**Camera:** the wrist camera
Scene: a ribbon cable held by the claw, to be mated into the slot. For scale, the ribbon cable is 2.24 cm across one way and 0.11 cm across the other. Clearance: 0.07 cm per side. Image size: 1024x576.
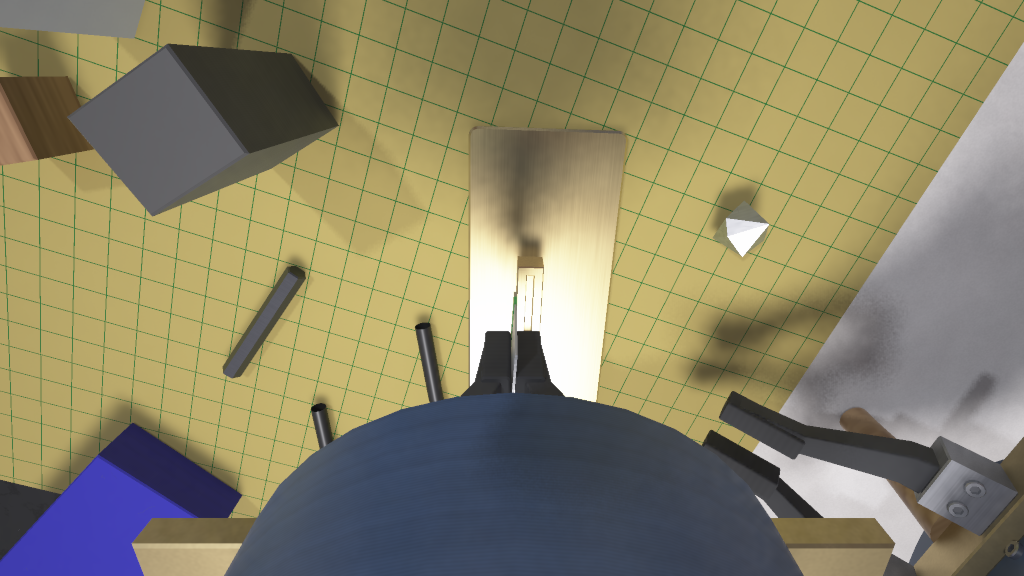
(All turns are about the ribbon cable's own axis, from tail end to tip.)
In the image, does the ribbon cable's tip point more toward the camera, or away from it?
Away
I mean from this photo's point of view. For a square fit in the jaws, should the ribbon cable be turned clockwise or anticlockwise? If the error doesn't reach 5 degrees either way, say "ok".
ok
